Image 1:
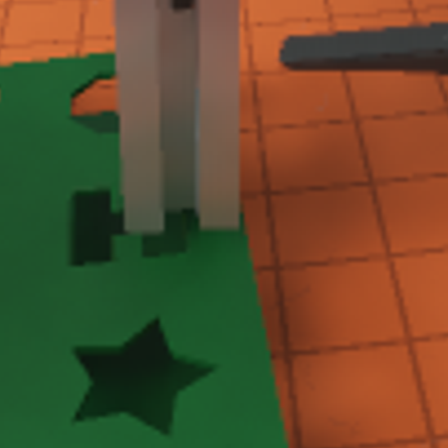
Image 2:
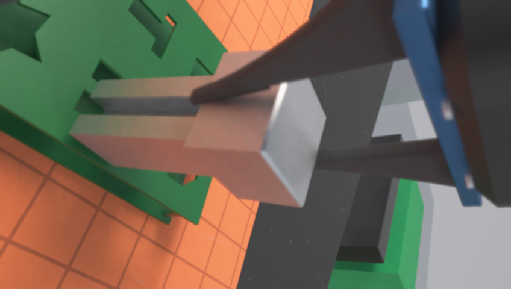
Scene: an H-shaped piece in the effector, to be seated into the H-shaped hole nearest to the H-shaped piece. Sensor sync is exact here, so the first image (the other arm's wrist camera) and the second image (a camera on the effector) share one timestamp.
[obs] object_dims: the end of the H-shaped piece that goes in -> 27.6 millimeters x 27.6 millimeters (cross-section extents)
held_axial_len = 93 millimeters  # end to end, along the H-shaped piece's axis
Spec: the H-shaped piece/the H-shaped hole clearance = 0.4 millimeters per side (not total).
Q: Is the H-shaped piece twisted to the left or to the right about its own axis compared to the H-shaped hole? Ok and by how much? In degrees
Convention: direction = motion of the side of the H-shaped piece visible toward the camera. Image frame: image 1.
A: 0 degrees

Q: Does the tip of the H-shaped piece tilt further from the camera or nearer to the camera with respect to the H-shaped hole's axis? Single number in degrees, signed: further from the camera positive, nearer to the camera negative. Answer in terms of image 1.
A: -8

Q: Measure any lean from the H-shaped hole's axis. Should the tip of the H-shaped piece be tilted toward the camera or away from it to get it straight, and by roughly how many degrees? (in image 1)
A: Away from the camera, 8°

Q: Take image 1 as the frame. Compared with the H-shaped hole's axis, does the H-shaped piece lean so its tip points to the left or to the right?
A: left

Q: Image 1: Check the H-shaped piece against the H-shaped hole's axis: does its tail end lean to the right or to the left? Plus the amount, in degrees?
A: 6 degrees right

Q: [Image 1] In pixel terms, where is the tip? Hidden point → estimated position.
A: (178, 199)

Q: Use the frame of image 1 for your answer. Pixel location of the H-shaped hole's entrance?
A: (127, 219)

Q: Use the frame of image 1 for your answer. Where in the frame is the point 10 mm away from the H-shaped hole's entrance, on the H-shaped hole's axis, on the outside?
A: (121, 190)

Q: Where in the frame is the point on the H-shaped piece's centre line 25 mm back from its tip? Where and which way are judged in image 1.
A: (176, 113)

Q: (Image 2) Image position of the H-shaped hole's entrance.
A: (112, 102)

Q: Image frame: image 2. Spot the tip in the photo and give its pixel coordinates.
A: (106, 124)

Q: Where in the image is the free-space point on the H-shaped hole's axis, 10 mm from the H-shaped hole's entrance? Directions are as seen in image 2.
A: (126, 99)

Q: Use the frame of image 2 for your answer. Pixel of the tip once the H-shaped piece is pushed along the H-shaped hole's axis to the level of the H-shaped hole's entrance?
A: (99, 125)

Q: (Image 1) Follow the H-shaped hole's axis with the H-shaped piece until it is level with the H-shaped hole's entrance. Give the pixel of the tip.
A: (180, 214)

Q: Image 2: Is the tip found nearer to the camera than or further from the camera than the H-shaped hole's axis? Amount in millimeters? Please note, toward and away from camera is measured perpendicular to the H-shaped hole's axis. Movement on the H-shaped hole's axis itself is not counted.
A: 11 mm nearer

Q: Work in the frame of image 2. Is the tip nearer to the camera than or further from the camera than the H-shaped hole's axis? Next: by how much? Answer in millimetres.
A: 11 mm nearer

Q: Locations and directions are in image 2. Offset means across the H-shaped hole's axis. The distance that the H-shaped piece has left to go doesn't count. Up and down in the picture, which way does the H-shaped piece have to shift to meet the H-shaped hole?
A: Up

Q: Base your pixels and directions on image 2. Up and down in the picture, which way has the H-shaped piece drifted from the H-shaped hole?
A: Down
